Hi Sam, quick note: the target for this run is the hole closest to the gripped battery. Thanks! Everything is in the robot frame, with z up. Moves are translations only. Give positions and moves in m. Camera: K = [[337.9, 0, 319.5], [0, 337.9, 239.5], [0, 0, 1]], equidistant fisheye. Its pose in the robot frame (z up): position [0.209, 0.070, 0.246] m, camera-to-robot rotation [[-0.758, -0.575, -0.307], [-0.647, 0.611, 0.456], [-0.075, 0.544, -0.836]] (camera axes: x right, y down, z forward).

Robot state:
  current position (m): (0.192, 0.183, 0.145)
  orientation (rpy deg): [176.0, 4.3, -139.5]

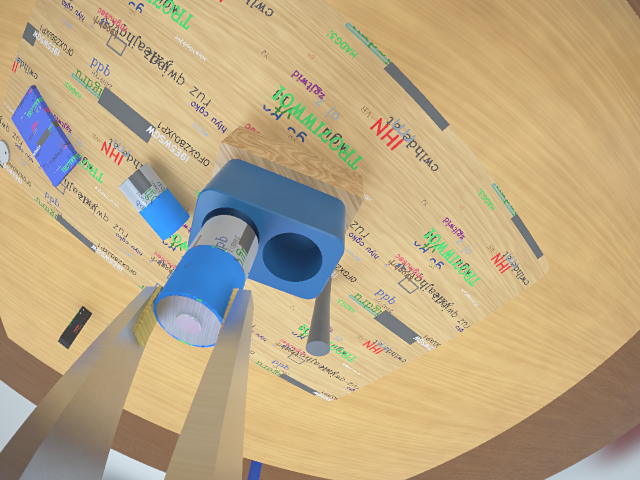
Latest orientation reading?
[176.0, 4.3, -139.5]
